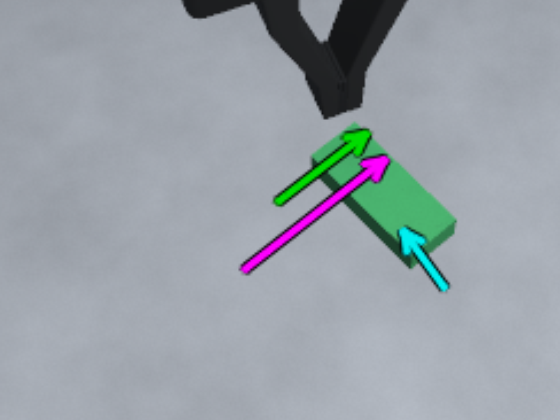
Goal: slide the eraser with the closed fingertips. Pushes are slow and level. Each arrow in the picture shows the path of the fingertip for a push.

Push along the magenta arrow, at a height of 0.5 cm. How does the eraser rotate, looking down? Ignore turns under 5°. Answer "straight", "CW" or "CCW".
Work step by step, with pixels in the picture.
The push goes from (245, 269) to (384, 160).
In the picture, it goes mostly right.
The center of mass is at (382, 194).
The push's line passes above the center of mass.
Pushing right, above the center of mass, turns it clockwise.
Answer: CW
